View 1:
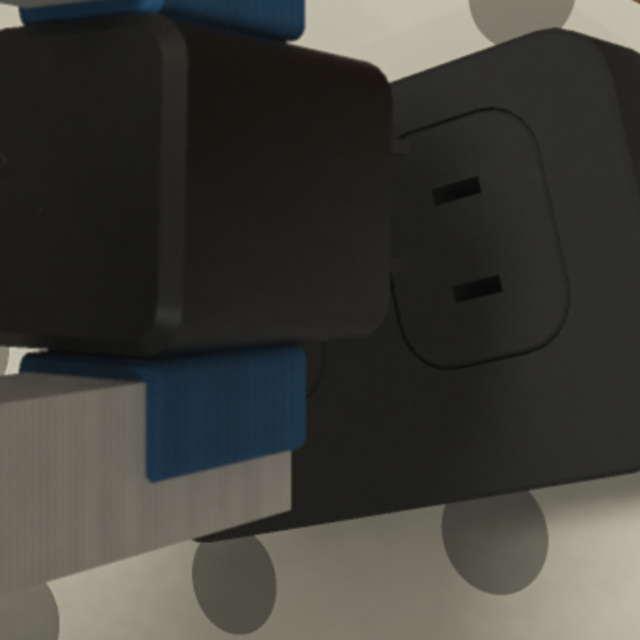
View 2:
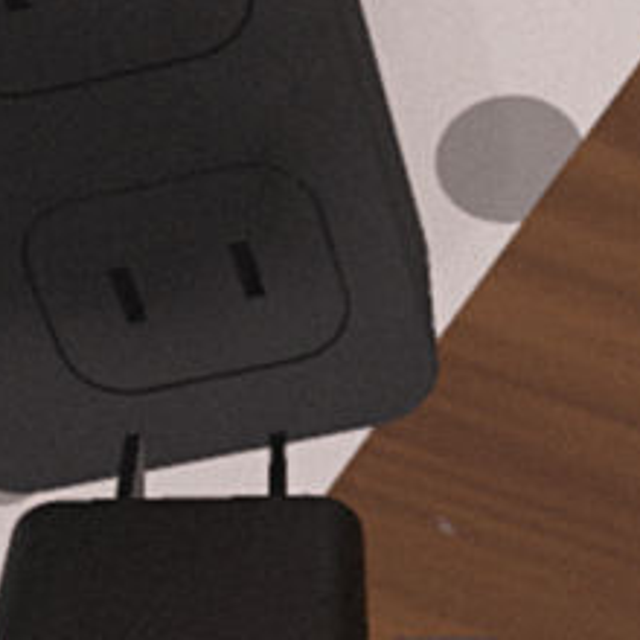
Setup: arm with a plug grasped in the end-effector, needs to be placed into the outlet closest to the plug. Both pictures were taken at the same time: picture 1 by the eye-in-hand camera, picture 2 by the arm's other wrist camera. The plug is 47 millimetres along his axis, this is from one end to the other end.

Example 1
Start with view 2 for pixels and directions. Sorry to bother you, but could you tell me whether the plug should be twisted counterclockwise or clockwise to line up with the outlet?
Counterclockwise
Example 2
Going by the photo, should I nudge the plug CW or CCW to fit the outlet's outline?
Nudge it 13.9° CCW.
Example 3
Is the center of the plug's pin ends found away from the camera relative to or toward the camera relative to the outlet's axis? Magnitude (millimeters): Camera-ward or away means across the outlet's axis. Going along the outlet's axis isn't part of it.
2 mm away
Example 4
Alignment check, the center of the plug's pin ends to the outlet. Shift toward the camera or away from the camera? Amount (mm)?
2 mm toward
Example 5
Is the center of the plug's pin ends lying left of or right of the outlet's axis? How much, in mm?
4 mm right
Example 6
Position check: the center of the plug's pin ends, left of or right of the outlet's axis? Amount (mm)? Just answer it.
4 mm right
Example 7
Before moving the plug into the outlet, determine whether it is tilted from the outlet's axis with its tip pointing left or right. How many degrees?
1.1 degrees left
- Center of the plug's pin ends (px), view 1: (386, 206)
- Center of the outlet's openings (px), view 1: (466, 239)
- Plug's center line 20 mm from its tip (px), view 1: (273, 198)
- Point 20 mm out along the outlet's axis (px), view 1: (379, 240)
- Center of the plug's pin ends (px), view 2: (207, 457)
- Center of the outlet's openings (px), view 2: (187, 282)
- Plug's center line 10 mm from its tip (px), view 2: (199, 543)
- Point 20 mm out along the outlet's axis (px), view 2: (165, 419)
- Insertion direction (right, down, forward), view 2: [-0.01, -0.40, 0.92]
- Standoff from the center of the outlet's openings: 22 mm
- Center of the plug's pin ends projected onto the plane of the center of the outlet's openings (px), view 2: (225, 301)
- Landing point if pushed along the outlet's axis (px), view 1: (483, 209)
